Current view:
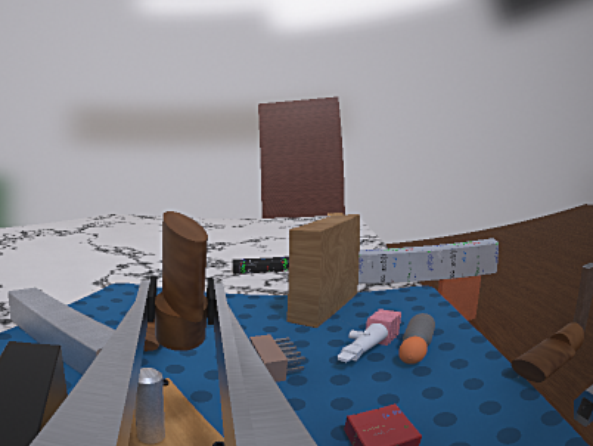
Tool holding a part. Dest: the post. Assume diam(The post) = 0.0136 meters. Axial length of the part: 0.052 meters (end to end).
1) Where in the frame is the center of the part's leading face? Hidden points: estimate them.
[180, 335]

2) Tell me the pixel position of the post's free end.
[147, 372]

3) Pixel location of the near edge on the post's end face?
[146, 378]

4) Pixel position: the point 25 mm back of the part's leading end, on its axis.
[181, 288]

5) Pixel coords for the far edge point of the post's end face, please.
[147, 367]

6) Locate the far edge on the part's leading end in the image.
[179, 320]

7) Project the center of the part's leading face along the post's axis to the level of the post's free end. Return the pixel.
[181, 379]

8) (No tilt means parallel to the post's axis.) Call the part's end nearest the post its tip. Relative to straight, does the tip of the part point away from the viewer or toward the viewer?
away

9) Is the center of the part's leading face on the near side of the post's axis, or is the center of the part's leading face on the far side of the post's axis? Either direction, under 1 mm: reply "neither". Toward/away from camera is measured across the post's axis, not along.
Near side

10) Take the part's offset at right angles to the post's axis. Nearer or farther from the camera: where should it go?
farther

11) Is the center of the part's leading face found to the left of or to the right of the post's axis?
Right

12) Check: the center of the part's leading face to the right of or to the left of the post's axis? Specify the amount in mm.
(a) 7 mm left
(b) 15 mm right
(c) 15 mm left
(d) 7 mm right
b
